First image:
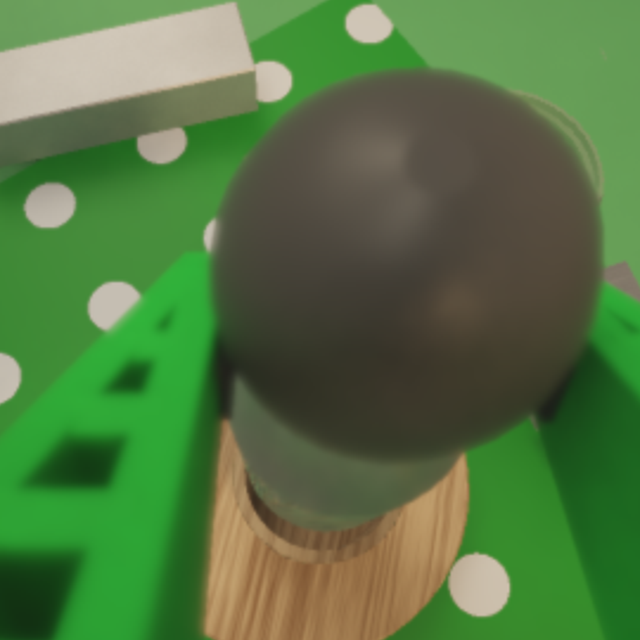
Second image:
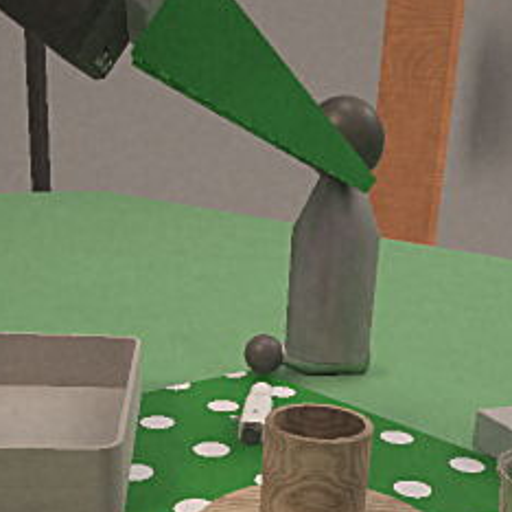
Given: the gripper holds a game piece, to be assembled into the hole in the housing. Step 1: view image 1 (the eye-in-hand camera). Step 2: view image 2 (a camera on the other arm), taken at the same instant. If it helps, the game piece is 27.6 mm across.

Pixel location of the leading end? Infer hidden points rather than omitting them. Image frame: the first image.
(325, 449)

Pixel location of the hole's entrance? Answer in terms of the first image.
(320, 472)

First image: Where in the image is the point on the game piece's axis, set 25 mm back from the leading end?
(338, 415)

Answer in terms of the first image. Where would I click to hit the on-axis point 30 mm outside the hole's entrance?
(331, 446)

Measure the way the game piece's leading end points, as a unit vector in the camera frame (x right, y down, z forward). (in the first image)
[0.02, 0.25, 0.97]

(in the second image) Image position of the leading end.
(326, 353)

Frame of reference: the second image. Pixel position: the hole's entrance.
(319, 421)

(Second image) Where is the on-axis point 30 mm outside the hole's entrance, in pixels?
(326, 334)

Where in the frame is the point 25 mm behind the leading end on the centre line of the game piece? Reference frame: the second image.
(332, 276)

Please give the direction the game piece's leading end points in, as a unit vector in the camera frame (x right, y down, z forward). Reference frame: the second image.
[-0.08, 0.94, 0.34]

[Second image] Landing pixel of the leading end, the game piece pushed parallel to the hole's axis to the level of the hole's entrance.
(320, 421)

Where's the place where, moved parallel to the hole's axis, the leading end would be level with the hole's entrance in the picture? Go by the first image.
(317, 469)

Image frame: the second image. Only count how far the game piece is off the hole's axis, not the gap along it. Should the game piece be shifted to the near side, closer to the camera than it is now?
Yes

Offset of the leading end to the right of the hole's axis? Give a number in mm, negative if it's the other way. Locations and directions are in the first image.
-0.6

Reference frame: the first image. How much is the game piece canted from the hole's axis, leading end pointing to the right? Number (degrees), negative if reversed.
0
